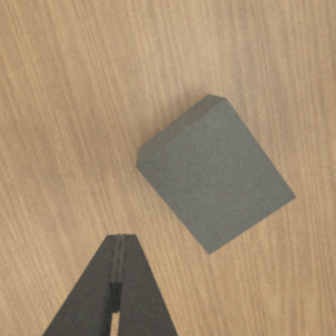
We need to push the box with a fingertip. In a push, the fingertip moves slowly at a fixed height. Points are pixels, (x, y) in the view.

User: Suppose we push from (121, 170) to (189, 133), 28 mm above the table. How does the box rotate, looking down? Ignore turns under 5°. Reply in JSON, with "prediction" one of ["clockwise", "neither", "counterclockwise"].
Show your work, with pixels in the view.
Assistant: In the view, it goes mostly right.
The center of mass is at (208, 170).
The push's line passes above the center of mass.
Pushing right, above the center of mass, turns it clockwise.
Answer: {"prediction": "clockwise"}
